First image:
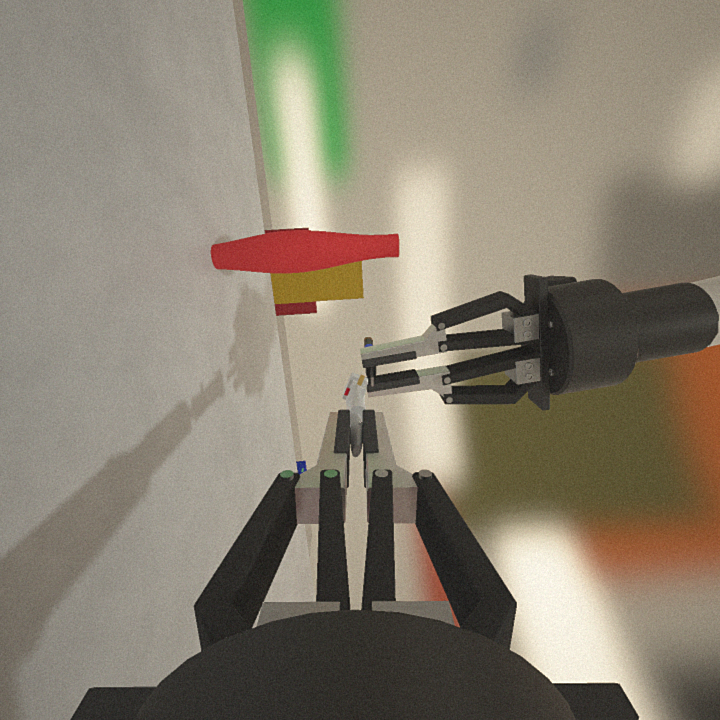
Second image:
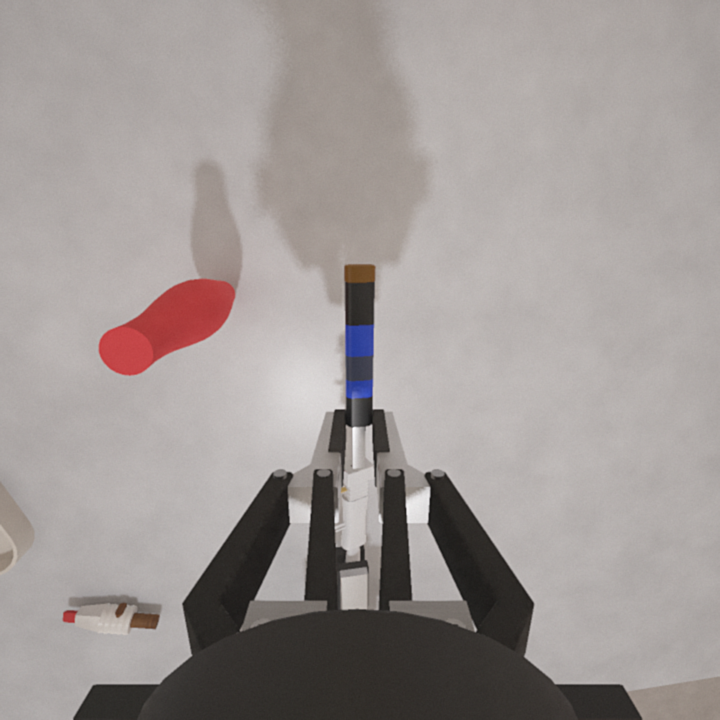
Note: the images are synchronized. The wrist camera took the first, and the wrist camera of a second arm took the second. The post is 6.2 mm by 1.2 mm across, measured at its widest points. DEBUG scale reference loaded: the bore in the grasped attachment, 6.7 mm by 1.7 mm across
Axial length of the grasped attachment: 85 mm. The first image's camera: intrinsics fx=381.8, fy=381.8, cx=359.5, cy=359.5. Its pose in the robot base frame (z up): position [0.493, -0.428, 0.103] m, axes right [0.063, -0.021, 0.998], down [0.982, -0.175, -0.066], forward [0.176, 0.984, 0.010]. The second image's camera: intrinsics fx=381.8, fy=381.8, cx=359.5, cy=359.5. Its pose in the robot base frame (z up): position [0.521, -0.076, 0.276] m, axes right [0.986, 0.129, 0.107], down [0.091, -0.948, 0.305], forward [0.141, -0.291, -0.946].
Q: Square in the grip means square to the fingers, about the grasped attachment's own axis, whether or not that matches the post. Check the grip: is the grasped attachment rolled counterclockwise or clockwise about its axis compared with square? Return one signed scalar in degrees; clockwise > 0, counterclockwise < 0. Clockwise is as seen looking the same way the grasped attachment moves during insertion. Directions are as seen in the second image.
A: 22

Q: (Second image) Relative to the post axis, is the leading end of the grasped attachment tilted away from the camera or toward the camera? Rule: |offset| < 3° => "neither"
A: neither

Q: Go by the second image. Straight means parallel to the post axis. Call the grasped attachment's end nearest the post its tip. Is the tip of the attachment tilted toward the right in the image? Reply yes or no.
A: yes

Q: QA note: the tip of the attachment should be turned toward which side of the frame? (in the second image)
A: Left

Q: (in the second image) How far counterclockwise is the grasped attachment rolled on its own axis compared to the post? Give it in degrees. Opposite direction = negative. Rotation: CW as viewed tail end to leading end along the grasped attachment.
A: -22

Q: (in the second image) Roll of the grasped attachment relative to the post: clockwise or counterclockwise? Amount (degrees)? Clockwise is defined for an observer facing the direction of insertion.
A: Clockwise, 22°

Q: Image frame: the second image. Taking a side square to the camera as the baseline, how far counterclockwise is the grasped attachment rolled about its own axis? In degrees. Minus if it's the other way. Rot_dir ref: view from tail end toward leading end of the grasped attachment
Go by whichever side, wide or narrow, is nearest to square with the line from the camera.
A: -32

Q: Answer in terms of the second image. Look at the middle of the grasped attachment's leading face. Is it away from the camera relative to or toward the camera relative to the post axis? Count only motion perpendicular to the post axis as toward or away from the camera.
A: Away
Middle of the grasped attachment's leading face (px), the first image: [355, 386]
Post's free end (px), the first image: [372, 381]
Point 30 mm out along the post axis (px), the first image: [374, 400]
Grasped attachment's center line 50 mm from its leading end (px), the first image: [356, 418]
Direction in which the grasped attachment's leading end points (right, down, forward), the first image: [-0.02, -0.27, 0.96]
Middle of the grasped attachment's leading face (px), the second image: [356, 464]
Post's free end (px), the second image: [358, 467]
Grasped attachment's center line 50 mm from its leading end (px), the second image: [353, 540]
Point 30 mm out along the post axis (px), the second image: [358, 516]
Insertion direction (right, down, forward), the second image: [0.00, -0.95, -0.33]
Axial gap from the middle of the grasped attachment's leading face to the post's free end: 6.1 mm
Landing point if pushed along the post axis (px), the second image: [356, 454]
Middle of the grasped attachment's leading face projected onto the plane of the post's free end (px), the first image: [355, 382]

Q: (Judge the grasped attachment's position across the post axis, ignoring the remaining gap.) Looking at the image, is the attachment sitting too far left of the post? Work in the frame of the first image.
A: Yes

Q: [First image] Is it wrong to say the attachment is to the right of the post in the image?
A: Yes
